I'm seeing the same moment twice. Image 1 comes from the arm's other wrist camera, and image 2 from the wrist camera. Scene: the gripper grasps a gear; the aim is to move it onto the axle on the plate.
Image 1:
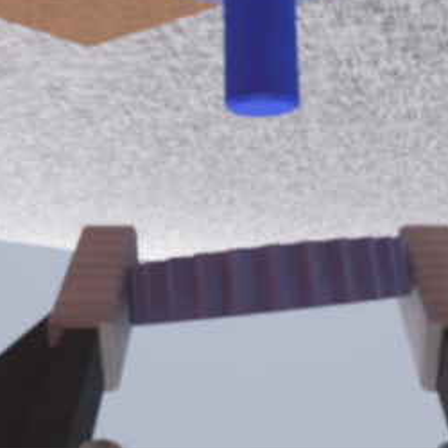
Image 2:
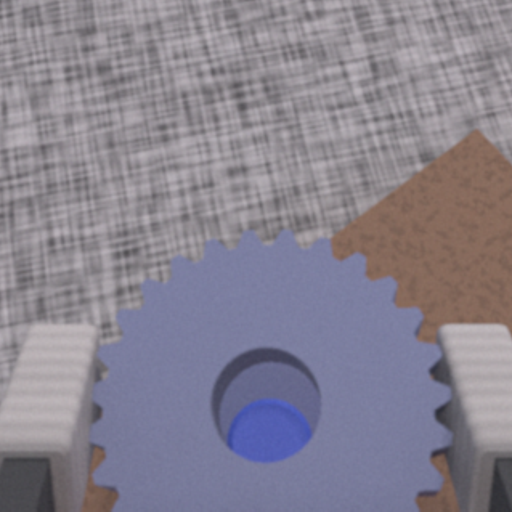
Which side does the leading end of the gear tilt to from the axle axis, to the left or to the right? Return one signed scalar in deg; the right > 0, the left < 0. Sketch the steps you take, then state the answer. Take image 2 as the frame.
Leading end at (271, 415)
10 mm back along its center line: (264, 401)
If it were straight, that would be at (271, 400)
The difference has a component of 7.1 px to the left
At about 8.38 px/mm, that's 7.1 / 8.38 = 0.8 mm
Its tail end leans asin(0.8 / 10) = 5° that way, so its leading end points to the right
So: 5
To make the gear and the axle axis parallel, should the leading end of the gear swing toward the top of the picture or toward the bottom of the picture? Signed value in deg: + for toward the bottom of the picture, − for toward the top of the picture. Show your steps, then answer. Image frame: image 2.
Leading end at (271, 415)
10 mm back along its center line: (264, 401)
If it were straight, that would be at (271, 400)
The difference has a component of 0.5 px toward the bottom of the picture
At about 8.67 px/mm, that's 0.5 / 8.67 = 0.1 mm
Its tail end leans asin(0.1 / 10) = 1° that way, so its leading end points toward the top of the picture
So: 1
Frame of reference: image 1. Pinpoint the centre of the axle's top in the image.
(262, 109)
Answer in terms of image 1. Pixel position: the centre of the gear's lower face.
(265, 254)
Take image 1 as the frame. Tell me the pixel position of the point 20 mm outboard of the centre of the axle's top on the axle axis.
(265, 227)
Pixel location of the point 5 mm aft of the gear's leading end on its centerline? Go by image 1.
(268, 286)
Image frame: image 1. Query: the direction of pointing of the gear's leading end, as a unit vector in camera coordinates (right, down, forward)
[-0.10, -0.94, 0.33]
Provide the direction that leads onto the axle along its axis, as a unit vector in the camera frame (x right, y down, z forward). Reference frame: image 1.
[-0.02, -0.95, 0.32]
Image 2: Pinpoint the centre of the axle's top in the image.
(269, 442)
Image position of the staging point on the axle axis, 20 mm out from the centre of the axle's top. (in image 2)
(270, 420)
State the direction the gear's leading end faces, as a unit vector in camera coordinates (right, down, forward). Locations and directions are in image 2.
[0.10, 0.46, 0.88]
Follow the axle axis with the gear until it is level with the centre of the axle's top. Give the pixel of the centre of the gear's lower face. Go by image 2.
(270, 442)
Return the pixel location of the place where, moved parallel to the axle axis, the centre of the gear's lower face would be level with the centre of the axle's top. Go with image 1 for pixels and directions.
(262, 109)
